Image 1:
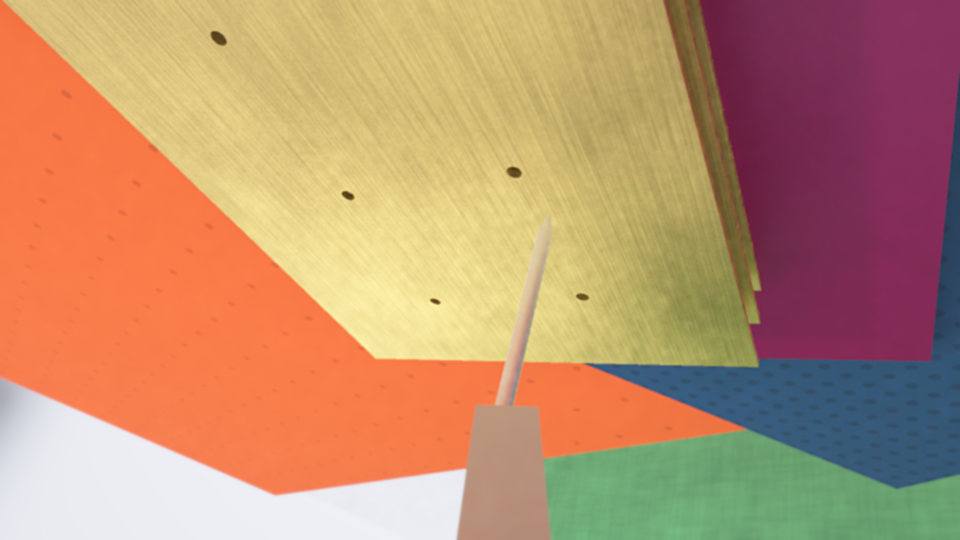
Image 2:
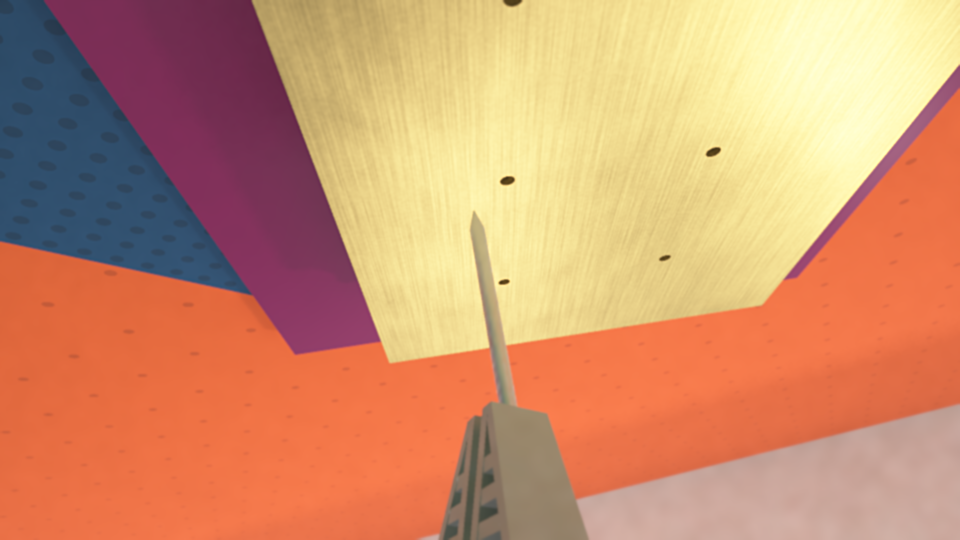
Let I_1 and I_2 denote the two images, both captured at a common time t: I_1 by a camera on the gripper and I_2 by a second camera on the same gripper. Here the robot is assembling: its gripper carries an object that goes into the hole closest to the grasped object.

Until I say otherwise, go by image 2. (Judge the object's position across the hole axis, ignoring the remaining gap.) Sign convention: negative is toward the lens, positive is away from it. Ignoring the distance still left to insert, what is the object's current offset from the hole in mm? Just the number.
-5.1

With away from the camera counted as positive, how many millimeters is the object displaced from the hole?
-5.1 mm

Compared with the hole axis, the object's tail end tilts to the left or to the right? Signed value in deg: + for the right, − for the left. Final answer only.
0

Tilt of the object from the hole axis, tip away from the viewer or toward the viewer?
away

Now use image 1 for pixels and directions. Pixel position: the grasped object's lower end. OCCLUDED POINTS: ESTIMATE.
(549, 214)

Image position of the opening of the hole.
(514, 172)

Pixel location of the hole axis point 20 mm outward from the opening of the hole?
(490, 245)

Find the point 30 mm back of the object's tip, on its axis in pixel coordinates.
(518, 344)

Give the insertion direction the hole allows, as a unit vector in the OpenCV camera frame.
[0.27, -0.80, 0.54]

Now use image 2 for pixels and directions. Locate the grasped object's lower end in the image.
(473, 210)

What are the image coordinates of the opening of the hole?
(507, 180)

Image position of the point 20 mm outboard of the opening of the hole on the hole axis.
(525, 259)

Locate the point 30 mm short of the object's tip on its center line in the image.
(497, 345)

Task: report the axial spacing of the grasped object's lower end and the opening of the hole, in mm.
9.3 mm

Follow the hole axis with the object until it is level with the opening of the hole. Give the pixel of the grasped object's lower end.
(467, 174)

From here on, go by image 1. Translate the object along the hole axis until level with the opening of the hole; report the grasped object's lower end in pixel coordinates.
(558, 180)

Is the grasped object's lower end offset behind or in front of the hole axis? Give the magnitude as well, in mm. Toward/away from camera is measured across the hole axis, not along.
in front, 1.4 mm

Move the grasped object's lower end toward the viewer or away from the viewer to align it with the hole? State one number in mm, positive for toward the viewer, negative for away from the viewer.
-1.4
